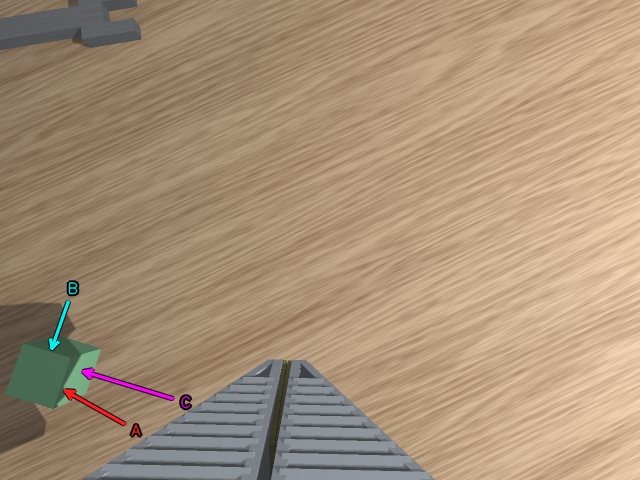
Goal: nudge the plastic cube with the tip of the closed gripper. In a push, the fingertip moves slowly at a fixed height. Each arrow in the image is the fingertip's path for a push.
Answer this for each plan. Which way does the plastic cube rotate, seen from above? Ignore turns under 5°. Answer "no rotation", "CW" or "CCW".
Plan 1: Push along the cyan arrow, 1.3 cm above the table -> CCW
